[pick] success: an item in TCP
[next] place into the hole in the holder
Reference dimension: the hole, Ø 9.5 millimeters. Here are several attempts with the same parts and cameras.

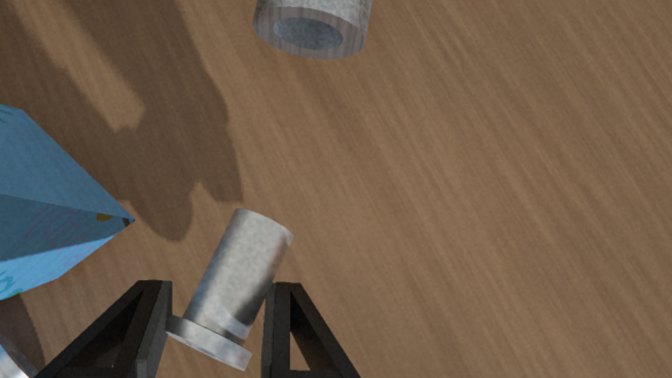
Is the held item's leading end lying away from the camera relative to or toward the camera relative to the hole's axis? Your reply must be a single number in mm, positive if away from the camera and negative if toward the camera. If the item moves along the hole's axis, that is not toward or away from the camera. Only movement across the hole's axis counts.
1.5

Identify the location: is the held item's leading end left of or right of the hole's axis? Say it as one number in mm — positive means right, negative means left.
-0.8

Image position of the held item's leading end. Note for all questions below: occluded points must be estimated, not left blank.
(264, 223)

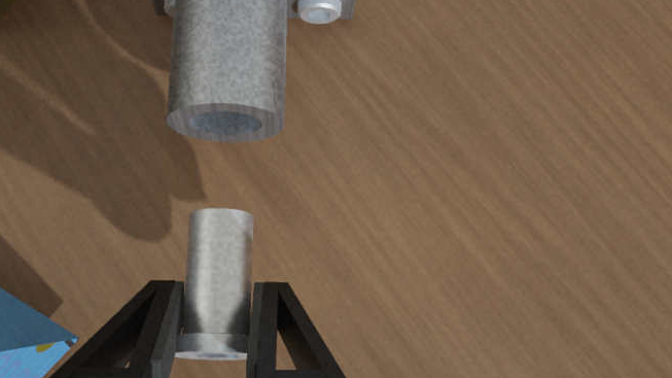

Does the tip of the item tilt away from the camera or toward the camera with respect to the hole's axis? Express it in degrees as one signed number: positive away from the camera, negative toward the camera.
0

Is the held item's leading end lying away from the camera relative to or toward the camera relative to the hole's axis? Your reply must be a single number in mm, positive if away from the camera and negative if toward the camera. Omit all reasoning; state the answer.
0.0

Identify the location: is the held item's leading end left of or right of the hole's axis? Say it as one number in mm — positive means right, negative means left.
0.0

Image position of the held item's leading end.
(221, 216)
